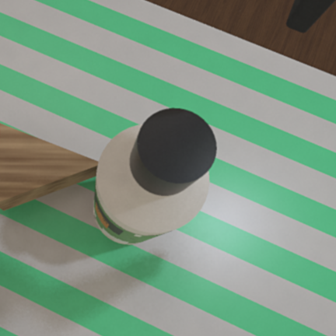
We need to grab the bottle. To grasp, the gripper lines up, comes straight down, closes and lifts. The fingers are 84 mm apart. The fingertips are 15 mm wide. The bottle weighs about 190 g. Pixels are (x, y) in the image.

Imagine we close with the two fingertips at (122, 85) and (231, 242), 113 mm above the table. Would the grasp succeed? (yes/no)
yes
